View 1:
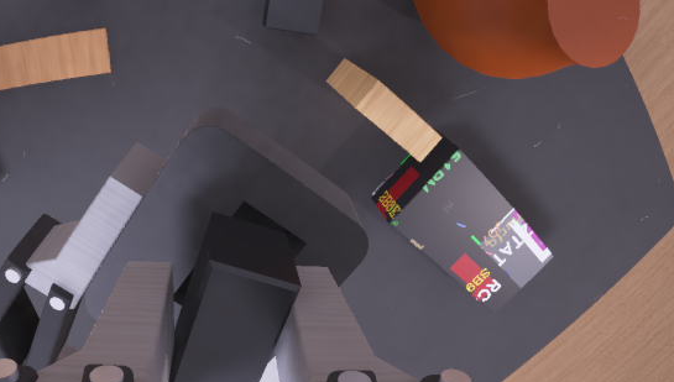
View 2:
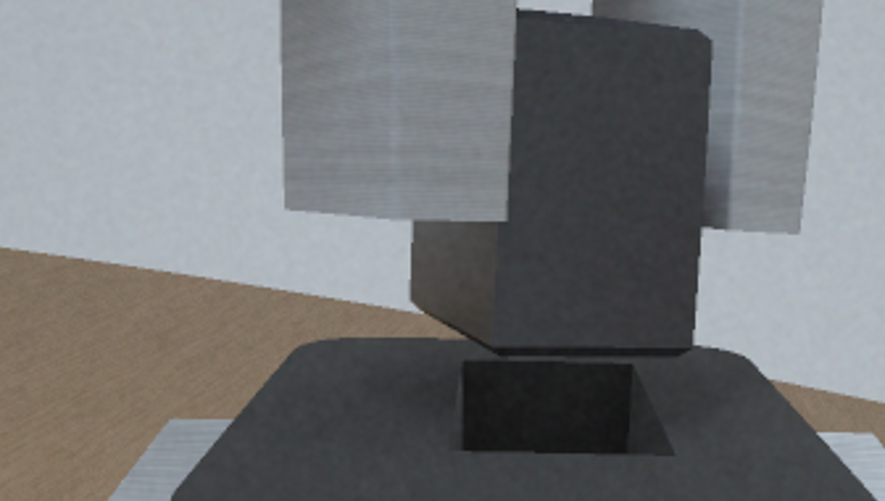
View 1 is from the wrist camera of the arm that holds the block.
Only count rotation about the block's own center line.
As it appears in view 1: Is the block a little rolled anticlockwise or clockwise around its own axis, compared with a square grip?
Clockwise

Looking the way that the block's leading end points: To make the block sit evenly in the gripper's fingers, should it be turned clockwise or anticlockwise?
Anticlockwise

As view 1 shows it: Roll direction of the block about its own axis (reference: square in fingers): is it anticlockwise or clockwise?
Clockwise

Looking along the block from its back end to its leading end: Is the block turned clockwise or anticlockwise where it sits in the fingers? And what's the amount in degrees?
15.8° clockwise
